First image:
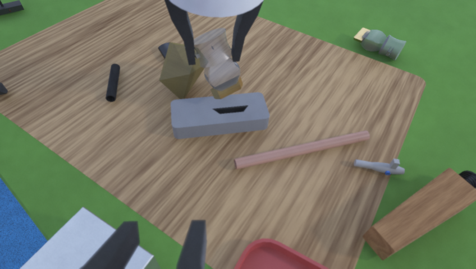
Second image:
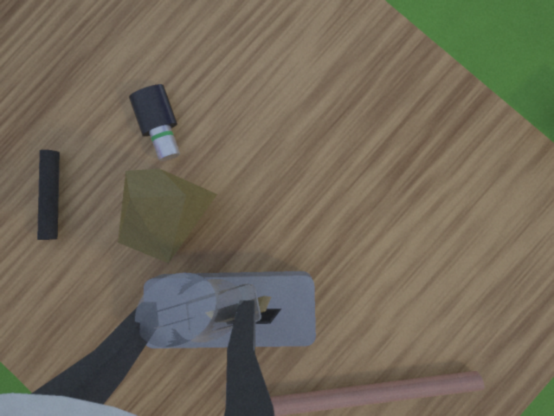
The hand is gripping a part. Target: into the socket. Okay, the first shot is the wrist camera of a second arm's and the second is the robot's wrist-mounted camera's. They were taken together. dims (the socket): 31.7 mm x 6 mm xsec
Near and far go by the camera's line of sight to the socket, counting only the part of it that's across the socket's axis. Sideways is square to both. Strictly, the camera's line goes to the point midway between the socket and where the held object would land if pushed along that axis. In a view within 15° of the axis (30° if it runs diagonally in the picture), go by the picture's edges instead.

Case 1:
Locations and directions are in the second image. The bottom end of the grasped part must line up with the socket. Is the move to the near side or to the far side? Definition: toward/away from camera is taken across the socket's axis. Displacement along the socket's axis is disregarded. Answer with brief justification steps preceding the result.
The second image: tip at (244, 310), socket at (248, 316)
The first image: tip at (230, 93), socket at (231, 109)
Let g be the gap along the axis, d the offset away from the second image's camera, and s the offset to the right in the second image
s ≈ -2.9 mm
In the second image it looks -1.8 mm out along the axis: 0.29 g + 0.96 d + 0.03 s = -1.8
In the first image it looks 15.6 mm out along the axis: 0.7 g - 0.7 d - 0.16 s = 15.6
Solving: g = 15.2 mm, d = -6.4 mm
Final answer: far side
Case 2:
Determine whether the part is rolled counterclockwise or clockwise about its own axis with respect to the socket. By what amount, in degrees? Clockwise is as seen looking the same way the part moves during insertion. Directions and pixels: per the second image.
counterclockwise, 15°
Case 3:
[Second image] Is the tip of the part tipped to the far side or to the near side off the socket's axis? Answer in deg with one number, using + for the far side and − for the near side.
8
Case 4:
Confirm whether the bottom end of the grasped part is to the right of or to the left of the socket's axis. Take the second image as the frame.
left
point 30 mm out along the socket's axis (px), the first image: (231, 86)
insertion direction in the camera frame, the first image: [-0.04, 0.64, 0.77]
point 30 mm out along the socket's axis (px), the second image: (241, 336)
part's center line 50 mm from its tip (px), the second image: (185, 309)
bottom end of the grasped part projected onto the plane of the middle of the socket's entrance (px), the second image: (248, 303)
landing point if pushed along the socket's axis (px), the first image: (229, 104)
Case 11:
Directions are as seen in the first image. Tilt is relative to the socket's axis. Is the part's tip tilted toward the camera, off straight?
Yes.
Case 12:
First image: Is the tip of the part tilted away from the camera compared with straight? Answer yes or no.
no
